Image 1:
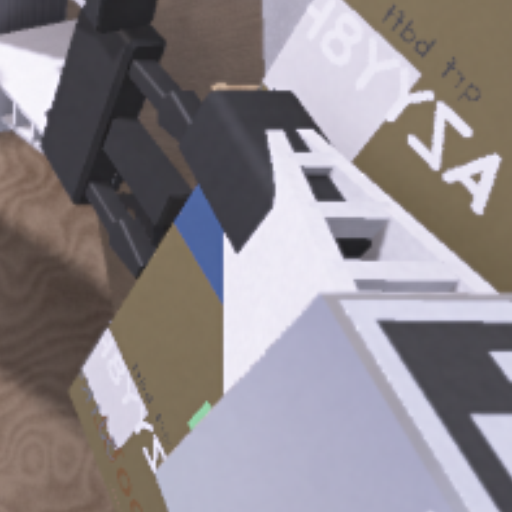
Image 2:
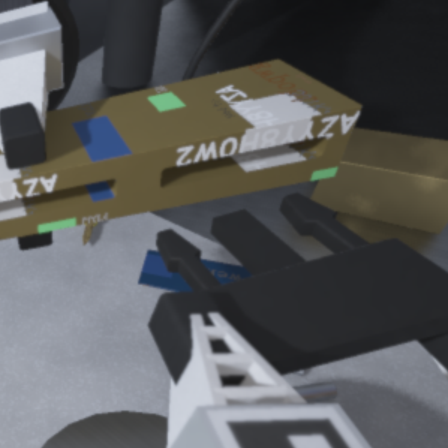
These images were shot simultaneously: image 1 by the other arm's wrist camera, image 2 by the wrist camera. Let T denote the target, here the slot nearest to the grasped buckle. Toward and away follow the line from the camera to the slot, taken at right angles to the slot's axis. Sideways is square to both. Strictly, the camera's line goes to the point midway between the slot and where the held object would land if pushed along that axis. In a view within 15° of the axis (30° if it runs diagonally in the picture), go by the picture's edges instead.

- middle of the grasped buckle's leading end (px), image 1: (176, 212)
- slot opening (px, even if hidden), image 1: (163, 316)
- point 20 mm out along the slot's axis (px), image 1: (109, 213)
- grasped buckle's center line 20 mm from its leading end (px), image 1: (119, 133)
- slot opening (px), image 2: (241, 162)
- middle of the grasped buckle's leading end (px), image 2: (225, 219)
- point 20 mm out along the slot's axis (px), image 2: (288, 207)
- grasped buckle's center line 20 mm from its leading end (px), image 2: (285, 274)
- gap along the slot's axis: 13.4 mm
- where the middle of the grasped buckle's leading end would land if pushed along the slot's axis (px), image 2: (201, 190)
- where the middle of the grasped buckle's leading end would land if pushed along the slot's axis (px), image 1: (220, 285)
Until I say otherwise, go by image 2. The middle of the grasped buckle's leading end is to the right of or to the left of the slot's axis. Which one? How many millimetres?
10.4 mm left
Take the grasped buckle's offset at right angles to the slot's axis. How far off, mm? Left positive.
10.4 mm
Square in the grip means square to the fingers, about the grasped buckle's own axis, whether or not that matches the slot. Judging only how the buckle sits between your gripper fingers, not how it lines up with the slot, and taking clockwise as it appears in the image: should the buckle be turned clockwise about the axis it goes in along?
Yes
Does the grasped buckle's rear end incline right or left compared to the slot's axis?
right
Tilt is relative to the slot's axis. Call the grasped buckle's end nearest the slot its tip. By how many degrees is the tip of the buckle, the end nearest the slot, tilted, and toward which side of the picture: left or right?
5° to the left
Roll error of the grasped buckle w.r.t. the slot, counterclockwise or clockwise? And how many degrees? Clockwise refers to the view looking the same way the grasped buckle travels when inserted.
1° counterclockwise
